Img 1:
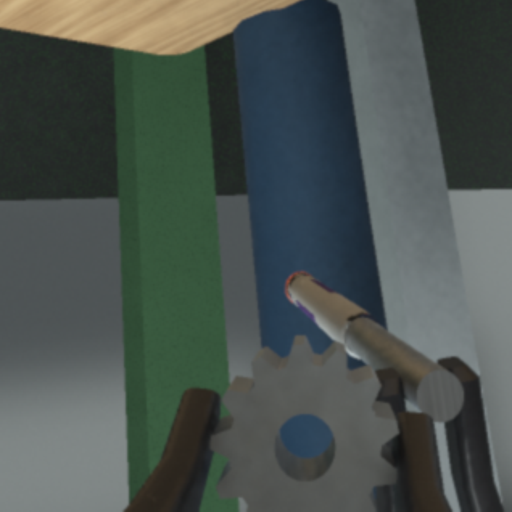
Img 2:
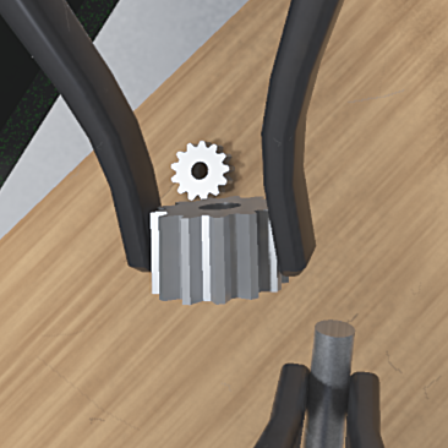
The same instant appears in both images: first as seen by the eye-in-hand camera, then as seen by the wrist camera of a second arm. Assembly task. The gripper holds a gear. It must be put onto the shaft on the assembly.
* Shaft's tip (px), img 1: (440, 396)
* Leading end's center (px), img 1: (306, 427)
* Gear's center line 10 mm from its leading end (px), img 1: (305, 441)
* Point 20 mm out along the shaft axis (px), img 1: (481, 428)
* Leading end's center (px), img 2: (221, 284)
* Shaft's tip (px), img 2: (335, 328)
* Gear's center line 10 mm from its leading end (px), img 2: (220, 229)
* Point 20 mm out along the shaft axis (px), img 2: (346, 218)
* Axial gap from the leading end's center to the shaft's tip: 5 mm
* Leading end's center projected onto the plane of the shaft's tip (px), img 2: (218, 313)
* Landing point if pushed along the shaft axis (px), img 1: (301, 419)
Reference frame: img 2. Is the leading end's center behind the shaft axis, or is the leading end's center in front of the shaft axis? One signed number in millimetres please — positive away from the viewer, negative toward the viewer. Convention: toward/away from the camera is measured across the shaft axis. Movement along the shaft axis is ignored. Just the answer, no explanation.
2
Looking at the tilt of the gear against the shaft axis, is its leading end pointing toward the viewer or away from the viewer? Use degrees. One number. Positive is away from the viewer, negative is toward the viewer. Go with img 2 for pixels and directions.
-5
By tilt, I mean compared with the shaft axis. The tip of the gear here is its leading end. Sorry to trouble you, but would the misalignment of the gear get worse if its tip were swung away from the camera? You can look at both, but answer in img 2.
No
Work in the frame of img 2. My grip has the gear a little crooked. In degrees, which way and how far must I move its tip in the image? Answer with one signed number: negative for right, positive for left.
8°
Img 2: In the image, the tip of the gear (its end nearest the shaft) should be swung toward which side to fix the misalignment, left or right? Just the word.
left
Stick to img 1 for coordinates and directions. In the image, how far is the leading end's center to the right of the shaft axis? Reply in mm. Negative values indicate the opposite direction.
-21
